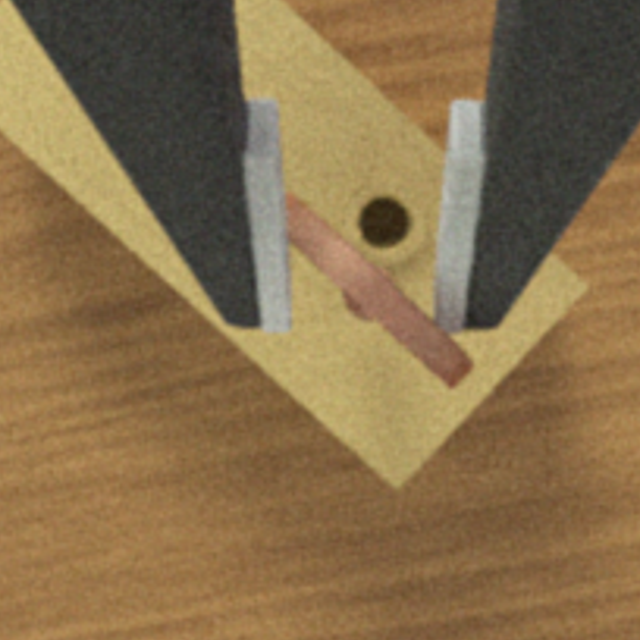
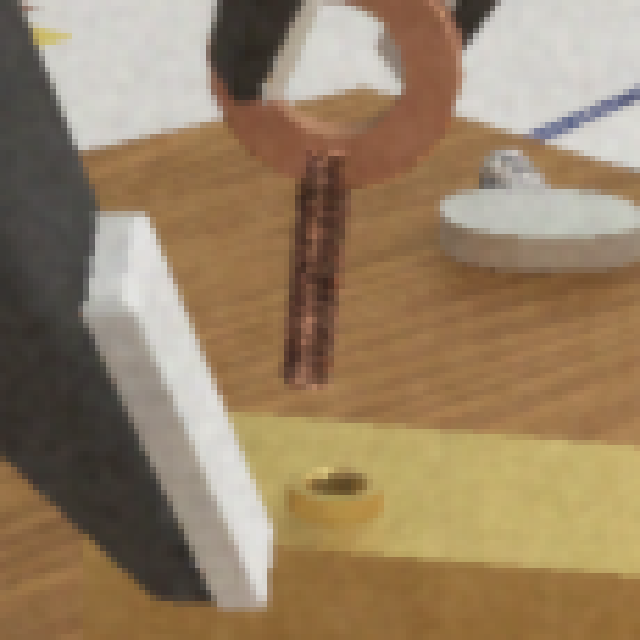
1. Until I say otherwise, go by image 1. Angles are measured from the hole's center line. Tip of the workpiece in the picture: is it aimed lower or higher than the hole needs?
lower
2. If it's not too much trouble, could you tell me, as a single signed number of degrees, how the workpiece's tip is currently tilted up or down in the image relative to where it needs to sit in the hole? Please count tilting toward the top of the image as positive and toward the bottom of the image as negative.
-6°
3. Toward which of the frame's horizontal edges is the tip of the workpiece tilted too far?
Toward the bottom edge
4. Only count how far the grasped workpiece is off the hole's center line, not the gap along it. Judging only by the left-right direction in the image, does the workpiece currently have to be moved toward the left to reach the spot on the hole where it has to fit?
No
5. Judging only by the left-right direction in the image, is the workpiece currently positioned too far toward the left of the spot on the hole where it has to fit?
Yes
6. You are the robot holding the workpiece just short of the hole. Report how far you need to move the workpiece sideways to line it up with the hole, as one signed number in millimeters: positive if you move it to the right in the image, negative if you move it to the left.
+1.6 mm
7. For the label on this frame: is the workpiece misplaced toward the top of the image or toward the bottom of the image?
Bottom
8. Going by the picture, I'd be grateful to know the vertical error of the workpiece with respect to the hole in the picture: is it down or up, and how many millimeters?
Down, 7.3 mm
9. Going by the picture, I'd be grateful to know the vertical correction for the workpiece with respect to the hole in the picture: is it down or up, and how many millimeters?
Up, 7.3 mm
